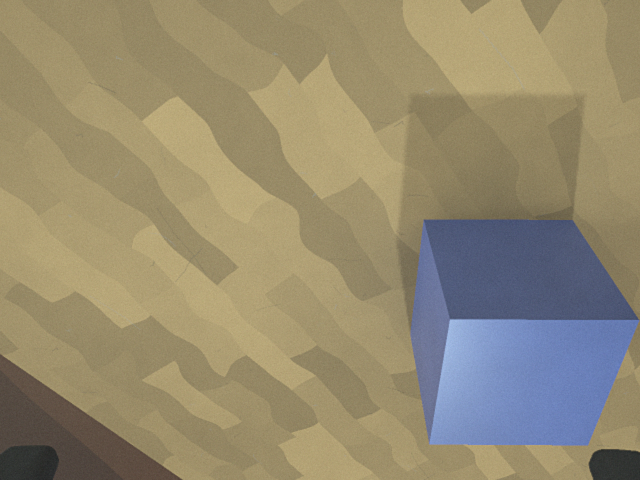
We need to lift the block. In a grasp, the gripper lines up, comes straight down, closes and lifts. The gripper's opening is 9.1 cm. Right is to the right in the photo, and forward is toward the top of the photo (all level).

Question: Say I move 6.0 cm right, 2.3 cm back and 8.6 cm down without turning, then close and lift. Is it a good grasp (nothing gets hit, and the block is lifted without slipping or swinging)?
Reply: Yes.
